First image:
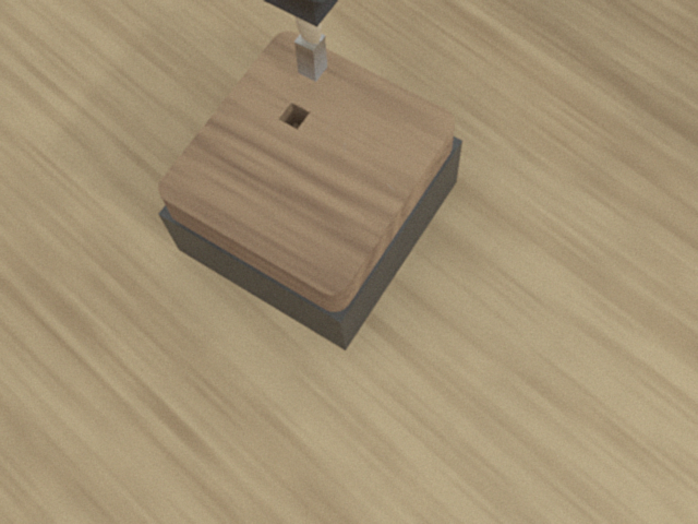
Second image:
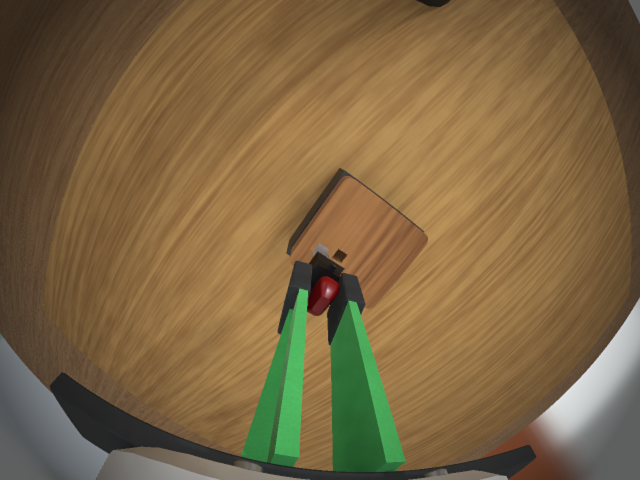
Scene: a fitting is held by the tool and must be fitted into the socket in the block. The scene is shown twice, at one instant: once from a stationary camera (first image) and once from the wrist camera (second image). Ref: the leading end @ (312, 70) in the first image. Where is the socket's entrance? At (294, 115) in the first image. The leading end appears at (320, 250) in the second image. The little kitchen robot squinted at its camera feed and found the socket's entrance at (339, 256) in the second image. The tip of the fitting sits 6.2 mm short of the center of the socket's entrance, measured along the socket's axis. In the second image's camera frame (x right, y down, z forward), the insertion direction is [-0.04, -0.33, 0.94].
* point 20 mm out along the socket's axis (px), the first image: (288, 84)
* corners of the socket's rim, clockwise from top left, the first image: (291, 101), (310, 111), (297, 128), (278, 118)
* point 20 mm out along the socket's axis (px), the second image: (342, 267)
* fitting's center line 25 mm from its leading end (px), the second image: (320, 263)
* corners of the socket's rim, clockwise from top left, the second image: (338, 249), (347, 254), (340, 263), (331, 257)
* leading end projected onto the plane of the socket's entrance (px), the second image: (320, 247)
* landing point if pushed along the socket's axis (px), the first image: (314, 80)

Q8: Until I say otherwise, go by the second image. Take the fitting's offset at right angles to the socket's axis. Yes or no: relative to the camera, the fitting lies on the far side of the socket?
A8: No

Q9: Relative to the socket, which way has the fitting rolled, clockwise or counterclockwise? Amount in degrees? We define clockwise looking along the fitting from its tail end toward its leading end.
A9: counterclockwise, 1°

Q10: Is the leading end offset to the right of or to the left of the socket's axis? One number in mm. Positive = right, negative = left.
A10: -12.8

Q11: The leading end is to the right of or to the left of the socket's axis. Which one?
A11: left

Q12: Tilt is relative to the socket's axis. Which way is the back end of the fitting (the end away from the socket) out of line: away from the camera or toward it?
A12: Toward it

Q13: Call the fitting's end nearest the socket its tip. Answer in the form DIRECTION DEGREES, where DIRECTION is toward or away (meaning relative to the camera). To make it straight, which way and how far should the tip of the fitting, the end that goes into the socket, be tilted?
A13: toward 2

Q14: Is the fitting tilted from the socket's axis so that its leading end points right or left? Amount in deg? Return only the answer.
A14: right, 2°

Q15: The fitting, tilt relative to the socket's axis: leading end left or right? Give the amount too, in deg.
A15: right, 2°

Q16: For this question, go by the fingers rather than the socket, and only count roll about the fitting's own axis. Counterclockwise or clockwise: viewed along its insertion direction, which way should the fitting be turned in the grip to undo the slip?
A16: It should be turned counterclockwise in the grip.
